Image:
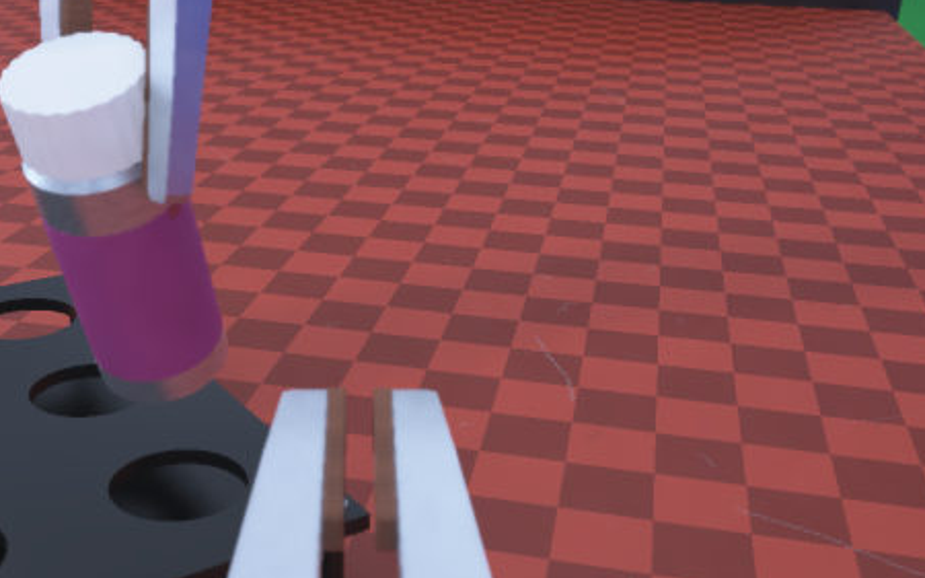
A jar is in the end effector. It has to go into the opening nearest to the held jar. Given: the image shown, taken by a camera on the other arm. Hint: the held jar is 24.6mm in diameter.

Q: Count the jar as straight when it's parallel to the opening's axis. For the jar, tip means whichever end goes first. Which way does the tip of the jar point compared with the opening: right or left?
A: Right
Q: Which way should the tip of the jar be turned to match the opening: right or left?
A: Left
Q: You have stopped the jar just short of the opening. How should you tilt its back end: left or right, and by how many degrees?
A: Right, 10°
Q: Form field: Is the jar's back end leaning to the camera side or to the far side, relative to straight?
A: The back end leans 19° to the camera side.
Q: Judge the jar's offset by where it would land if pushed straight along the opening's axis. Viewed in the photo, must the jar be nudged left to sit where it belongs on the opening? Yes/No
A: No
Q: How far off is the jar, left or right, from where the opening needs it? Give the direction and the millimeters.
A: 0.8 mm left
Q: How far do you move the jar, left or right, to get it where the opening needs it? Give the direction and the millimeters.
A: 0.8 mm right
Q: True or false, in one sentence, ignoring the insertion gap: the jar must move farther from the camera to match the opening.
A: True, it must move farther from the camera.
